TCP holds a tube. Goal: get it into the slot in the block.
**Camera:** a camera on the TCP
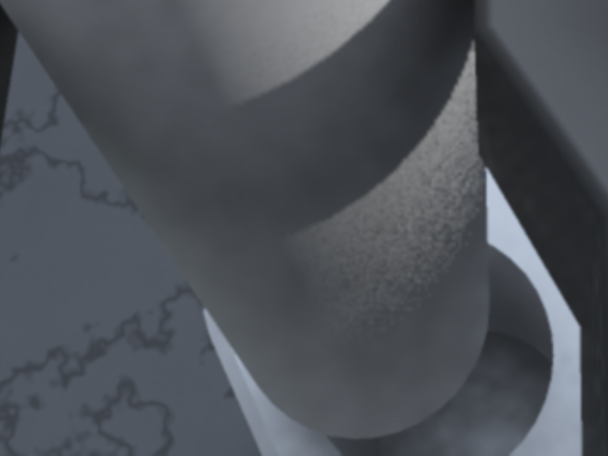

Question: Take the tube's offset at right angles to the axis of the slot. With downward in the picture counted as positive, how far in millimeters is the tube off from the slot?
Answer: -2.4 mm
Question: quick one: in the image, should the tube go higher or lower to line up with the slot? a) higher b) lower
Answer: b
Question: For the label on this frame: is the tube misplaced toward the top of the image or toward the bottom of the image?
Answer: Top
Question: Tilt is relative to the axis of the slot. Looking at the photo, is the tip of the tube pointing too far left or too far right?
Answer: It's pointing too far left.
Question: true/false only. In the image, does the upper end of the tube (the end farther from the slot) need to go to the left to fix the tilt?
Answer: true
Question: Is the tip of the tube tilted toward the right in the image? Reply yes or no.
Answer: no
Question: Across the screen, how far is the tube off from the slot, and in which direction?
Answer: 5.6 mm to the left
